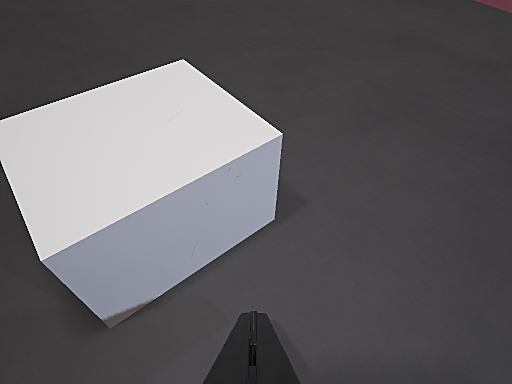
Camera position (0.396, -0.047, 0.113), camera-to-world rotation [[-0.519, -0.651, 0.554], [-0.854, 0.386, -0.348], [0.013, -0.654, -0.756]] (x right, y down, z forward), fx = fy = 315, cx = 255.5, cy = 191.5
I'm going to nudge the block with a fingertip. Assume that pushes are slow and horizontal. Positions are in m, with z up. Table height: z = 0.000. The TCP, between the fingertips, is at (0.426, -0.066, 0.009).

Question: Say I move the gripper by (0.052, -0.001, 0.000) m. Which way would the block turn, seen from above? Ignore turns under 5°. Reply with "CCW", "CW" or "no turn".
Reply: CCW

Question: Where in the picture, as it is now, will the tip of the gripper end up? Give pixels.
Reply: (191, 210)

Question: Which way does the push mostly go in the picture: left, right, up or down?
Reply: up

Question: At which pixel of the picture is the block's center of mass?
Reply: (150, 178)

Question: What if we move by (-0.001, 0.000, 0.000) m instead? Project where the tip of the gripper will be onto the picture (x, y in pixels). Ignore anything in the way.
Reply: (255, 323)

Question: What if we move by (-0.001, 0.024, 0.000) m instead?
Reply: (186, 368)
